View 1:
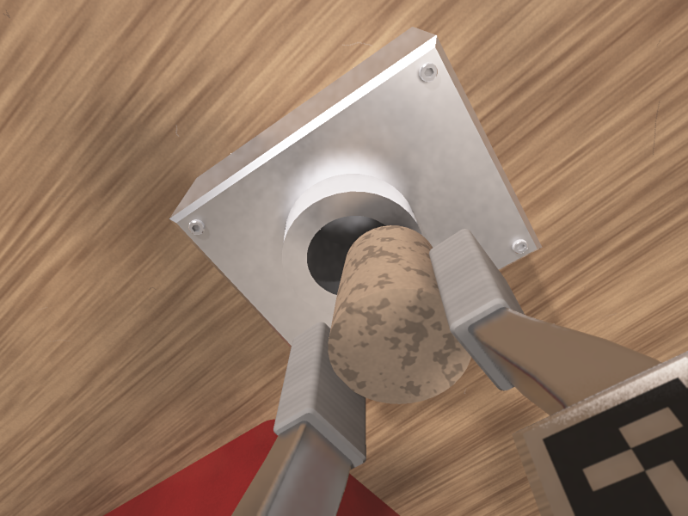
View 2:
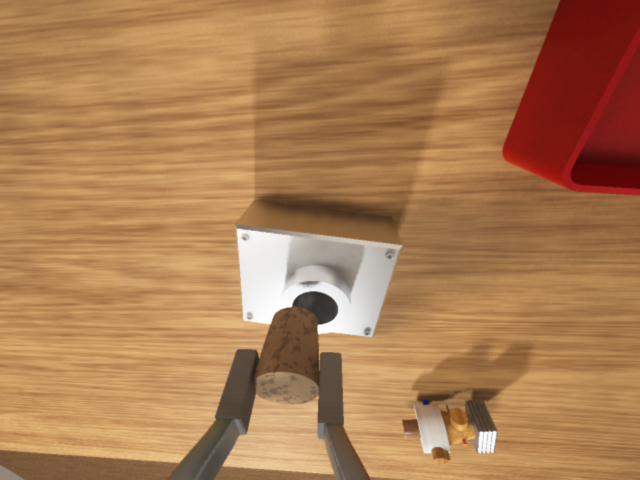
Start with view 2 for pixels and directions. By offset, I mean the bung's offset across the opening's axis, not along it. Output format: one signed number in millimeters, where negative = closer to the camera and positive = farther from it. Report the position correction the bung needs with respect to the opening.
1.0

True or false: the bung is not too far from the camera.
True

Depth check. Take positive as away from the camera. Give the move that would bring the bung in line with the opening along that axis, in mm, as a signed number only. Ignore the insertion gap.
+1.0

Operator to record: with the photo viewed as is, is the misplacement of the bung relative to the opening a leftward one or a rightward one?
Leftward

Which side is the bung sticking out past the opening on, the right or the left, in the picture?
left

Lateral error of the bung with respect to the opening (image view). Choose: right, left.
Left

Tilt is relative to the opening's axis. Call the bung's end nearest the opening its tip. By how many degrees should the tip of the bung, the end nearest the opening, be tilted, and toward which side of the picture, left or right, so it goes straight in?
3° to the right

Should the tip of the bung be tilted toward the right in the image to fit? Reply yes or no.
yes

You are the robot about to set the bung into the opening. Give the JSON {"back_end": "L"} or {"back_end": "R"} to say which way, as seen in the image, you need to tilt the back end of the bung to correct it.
{"back_end": "L"}

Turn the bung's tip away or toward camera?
away
